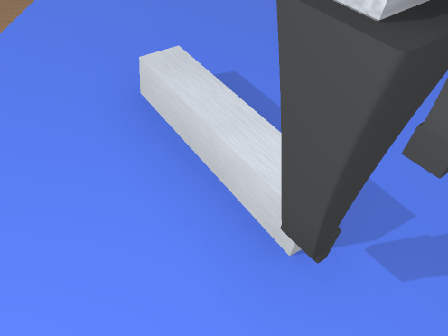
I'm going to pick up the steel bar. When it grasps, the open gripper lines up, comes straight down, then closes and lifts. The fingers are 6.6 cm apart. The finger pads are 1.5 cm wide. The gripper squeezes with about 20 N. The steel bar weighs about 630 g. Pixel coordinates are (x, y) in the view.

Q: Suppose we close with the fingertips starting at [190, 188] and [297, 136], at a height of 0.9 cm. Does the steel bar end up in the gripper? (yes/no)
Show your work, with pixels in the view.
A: Way in: clear.
The fingers overlap it by 1.5 cm from their tips.
Width at the pads: 2.6 cm
Once gripped, the pads press on it head-on.
Weight: about 630 g
Center of mass: [225, 133], 1.8 cm horizontally from the middle of where it's gripped
The pads can hold that.
Answer: yes
